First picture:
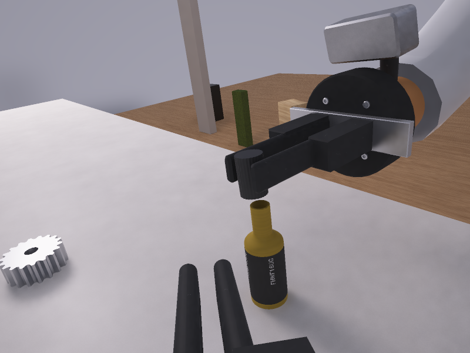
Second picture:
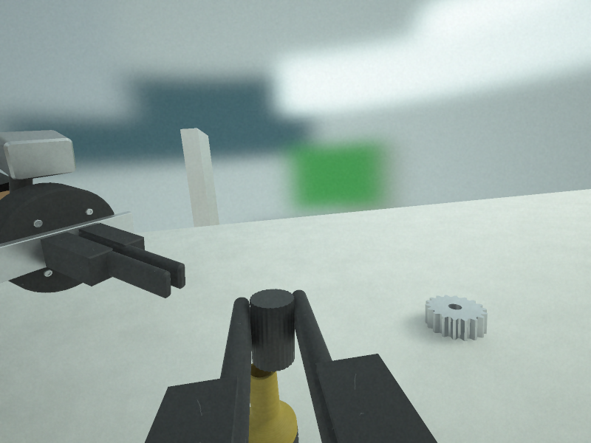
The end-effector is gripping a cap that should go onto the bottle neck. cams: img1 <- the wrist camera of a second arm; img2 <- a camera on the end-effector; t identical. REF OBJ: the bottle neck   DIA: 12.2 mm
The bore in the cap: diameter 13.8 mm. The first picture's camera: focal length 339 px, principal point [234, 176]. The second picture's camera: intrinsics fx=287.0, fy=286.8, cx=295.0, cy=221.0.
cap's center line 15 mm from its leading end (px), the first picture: [250, 170]

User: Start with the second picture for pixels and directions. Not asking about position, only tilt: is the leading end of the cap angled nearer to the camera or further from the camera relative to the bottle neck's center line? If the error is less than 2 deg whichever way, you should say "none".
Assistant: none
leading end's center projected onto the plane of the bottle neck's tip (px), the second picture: [274, 368]
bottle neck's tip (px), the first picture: [259, 204]
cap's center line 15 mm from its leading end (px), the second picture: [272, 323]
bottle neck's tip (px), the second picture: [261, 368]
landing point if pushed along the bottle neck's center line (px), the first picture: [255, 201]
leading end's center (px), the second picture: [273, 357]
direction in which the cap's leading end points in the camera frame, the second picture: [0.01, 0.98, 0.18]

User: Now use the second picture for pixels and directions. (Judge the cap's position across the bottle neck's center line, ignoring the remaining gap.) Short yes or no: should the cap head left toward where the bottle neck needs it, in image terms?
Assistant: Yes

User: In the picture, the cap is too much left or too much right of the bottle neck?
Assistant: Too much right
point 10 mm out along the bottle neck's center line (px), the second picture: [258, 346]
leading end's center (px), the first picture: [254, 193]
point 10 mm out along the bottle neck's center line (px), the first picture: [258, 189]

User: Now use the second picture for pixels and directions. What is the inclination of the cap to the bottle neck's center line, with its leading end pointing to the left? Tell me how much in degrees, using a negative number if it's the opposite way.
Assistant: 4

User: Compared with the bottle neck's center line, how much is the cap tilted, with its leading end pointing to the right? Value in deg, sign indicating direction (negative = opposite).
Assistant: -4
